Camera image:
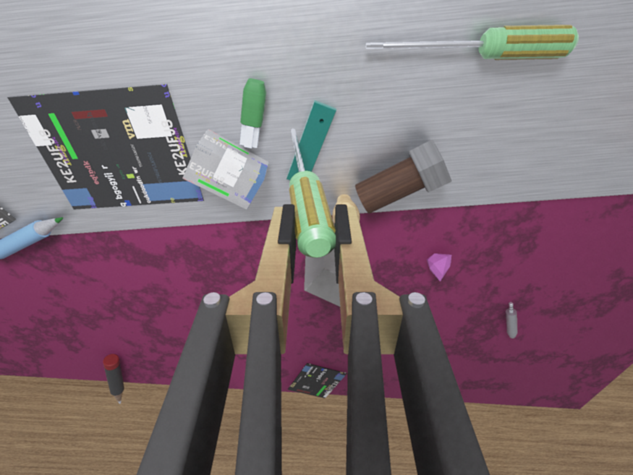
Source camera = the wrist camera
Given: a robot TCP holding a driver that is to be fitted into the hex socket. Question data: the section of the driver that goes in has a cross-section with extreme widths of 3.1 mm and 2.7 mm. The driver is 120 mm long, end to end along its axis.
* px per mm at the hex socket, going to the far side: 1.5
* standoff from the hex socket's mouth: 6.8 mm
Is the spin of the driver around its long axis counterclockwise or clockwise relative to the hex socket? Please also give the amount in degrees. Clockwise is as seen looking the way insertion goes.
Can't tell exactly from this view: probably between 24 degrees clockwise and 27 degrees counterclockwise. A closer look or another angle would help.
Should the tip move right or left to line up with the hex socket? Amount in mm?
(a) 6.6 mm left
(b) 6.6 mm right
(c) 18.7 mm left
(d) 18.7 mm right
d
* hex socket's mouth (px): [321, 121]
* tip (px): [293, 130]
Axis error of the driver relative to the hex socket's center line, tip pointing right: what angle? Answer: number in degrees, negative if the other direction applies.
-8
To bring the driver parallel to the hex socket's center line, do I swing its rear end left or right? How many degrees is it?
left, 8 degrees
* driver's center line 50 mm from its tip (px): [300, 165]
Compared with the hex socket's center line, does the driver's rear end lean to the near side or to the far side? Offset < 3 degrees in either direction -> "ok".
ok
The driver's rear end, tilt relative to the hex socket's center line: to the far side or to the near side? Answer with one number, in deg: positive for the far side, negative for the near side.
2
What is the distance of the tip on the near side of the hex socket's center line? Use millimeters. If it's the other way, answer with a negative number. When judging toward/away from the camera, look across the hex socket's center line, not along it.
-5.5
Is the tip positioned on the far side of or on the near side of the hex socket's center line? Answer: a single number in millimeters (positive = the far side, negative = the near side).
5.5
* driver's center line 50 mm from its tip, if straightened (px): [288, 162]
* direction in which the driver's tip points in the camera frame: [-0.14, -0.63, 0.77]
